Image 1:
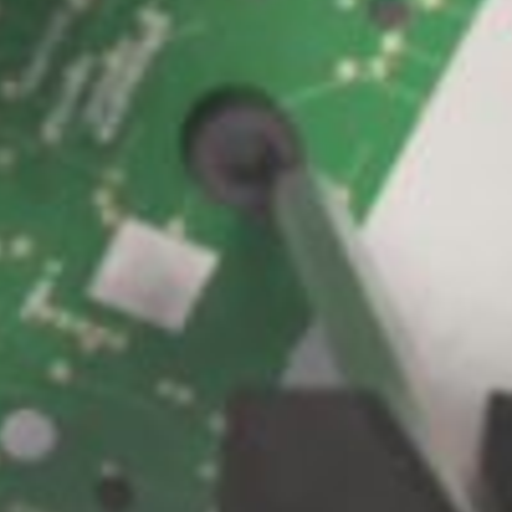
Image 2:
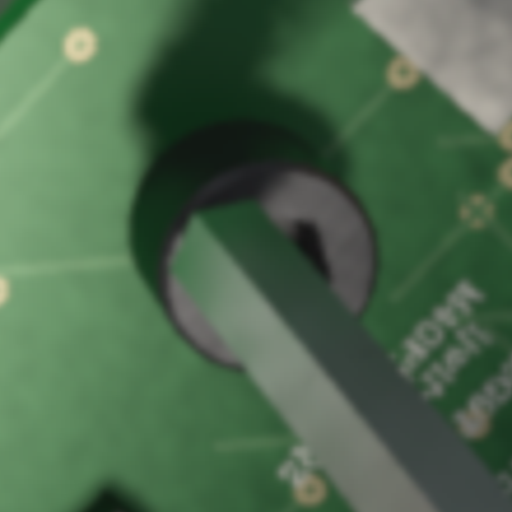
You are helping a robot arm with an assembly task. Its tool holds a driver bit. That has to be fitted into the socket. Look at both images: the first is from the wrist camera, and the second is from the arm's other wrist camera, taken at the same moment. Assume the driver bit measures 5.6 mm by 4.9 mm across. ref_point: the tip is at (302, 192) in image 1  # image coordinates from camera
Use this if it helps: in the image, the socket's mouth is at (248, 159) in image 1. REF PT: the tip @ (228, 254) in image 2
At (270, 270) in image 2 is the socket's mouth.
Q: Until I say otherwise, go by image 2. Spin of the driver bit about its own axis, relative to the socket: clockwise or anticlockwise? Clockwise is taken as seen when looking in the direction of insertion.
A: Anticlockwise

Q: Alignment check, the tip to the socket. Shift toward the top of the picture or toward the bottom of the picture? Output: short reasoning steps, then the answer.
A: Tip at (228, 254), socket at (270, 270)
Gap along the axis ≈ 5.6 mm
Pushed straight in, it lands at (202, 218)
Its miss has a component of 52.8 px toward the top of the picture
Scale that way ≈ 20.73 px/mm
Offset = 52.8 / 20.73 = 2.5 mm
Final answer: Down

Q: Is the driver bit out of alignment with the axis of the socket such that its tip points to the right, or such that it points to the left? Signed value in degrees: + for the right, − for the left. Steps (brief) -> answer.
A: Tip at (228, 254)
20 mm back along its center line: (363, 419)
If it were straight, that would be at (336, 398)
The difference has a component of 29.9 px to the right
At about 24.37 px/mm, that's 29.9 / 24.37 = 1.2 mm
Its back end leans asin(1.2 / 20) = 3° that way, so its tip points to the left
Final answer: -3

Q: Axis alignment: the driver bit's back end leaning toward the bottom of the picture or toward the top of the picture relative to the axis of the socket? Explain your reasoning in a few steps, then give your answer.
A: Tip at (228, 254)
20 mm back along its center line: (363, 419)
If it were straight, that would be at (336, 398)
The difference has a component of 22.2 px toward the bottom of the picture
At about 23.31 px/mm, that's 22.2 / 23.31 = 1.0 mm
Its back end leans asin(1.0 / 20) = 3° that way, so its tip points toward the top of the picture
Final answer: Down

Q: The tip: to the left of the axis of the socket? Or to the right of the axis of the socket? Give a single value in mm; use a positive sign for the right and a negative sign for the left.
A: -3.4

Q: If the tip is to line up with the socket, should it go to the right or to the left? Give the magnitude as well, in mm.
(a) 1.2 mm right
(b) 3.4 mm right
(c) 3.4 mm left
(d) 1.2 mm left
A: b
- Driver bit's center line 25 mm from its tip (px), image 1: (341, 278)
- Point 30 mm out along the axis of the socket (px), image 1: (312, 267)
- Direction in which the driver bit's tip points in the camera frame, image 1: [0.14, -0.28, 0.95]
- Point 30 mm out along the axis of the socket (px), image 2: (441, 493)
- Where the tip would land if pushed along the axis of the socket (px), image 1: (290, 174)
